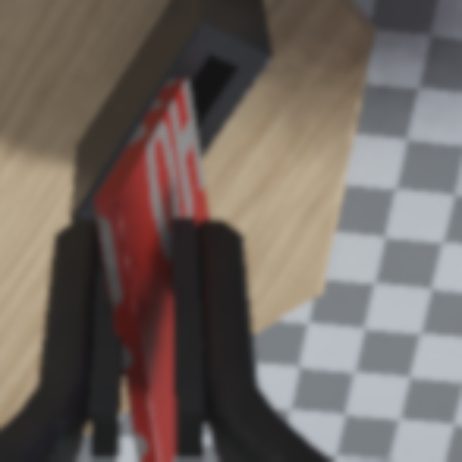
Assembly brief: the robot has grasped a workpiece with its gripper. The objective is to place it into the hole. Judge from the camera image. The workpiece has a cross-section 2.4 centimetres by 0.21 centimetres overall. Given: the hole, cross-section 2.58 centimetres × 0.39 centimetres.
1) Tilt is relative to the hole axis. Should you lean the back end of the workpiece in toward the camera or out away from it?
away
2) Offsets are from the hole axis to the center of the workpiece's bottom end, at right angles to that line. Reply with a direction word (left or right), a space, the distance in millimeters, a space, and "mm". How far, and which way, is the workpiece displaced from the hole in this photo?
right 3 mm
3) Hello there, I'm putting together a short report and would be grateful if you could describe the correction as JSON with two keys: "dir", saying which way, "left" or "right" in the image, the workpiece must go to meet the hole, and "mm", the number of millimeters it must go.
{"dir": "left", "mm": 3}
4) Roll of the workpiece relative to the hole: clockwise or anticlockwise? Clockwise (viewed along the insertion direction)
Anticlockwise
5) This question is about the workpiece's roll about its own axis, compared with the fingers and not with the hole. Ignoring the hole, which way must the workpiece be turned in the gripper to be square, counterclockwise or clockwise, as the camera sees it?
It must be turned clockwise in the gripper.
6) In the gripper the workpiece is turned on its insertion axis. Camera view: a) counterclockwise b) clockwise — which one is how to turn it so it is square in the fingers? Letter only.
b
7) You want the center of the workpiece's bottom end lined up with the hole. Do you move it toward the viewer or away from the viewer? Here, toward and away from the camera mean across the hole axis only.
Toward
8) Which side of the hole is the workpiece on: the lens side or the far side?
the far side
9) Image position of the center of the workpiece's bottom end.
(196, 186)
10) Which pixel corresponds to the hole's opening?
(168, 143)
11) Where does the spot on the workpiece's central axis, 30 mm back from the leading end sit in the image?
(134, 329)
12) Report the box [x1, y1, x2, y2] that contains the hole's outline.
[100, 52, 239, 229]
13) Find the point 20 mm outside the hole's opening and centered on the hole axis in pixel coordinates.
(170, 280)
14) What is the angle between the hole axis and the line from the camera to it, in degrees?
39°
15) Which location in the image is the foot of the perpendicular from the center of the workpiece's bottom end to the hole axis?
(168, 175)
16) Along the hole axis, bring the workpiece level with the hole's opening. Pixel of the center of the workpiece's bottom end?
(194, 153)
